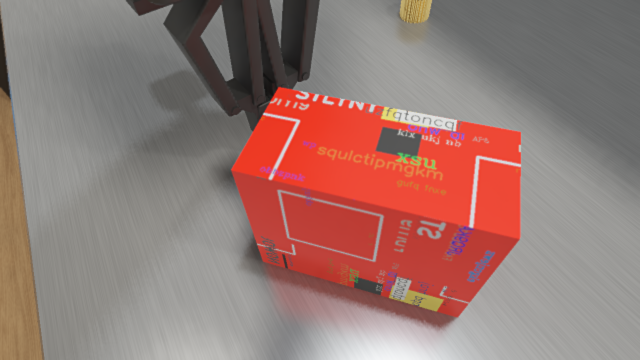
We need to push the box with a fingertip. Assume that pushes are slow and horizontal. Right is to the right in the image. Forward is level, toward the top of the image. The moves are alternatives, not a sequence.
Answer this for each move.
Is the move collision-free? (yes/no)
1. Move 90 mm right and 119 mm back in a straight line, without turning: no
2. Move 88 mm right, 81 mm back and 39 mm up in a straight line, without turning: no
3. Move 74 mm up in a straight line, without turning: yes
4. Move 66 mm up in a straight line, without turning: yes
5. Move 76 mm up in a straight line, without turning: yes
